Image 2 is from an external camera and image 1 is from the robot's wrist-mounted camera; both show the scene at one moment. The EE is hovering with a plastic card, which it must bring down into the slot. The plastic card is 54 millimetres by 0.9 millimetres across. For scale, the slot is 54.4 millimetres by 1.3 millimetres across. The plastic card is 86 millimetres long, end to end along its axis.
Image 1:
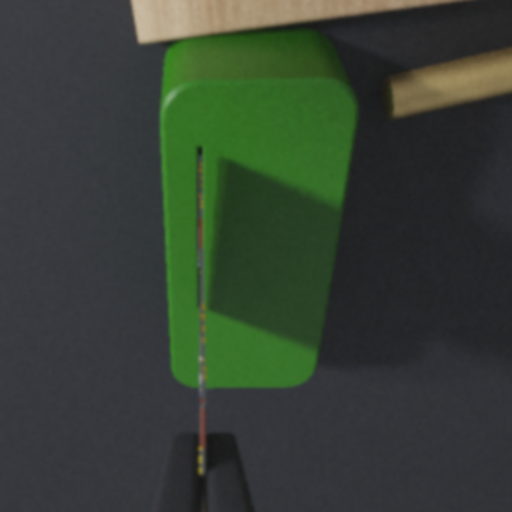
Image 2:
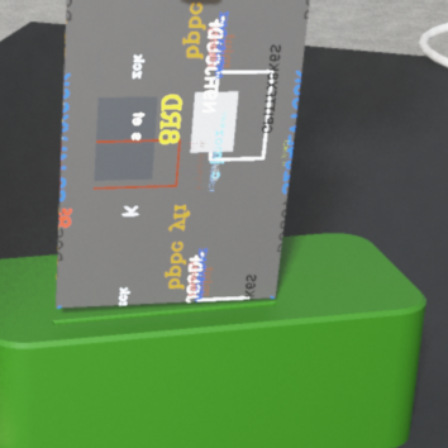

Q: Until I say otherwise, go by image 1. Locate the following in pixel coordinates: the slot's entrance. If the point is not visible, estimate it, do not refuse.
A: (200, 235)
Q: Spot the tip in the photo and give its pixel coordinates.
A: (200, 240)
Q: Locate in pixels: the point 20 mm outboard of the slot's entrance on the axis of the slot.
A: (201, 275)
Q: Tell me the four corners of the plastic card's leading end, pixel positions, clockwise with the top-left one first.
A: (198, 159), (202, 159), (202, 306), (199, 306)
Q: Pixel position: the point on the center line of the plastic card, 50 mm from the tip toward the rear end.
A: (201, 363)
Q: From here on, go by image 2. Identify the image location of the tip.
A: (167, 302)
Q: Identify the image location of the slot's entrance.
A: (166, 312)
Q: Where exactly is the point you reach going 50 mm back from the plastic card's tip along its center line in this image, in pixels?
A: (182, 98)
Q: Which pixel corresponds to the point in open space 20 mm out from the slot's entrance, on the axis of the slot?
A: (169, 234)
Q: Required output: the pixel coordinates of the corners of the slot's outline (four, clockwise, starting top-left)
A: (58, 320), (270, 302), (272, 304), (59, 323)
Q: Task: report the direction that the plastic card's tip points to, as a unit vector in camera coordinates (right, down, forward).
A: [-0.04, 0.88, 0.47]
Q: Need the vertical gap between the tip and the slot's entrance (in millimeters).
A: 2.6 mm
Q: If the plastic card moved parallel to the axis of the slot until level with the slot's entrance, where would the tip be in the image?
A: (166, 312)
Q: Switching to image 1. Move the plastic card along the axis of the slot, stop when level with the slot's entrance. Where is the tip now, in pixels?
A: (200, 235)
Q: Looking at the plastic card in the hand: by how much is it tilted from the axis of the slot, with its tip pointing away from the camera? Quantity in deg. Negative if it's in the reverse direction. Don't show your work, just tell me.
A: -2
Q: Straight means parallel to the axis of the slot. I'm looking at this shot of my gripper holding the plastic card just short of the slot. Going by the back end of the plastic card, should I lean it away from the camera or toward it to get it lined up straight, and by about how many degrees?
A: Toward the camera, 2°
